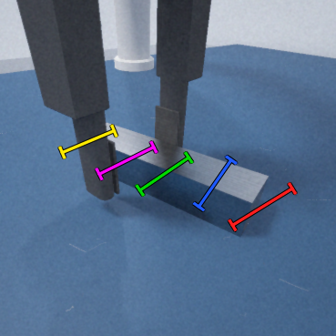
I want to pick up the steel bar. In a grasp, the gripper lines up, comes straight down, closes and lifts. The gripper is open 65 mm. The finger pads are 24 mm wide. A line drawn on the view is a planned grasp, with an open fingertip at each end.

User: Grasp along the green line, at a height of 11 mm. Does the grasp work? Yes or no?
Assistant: Yes
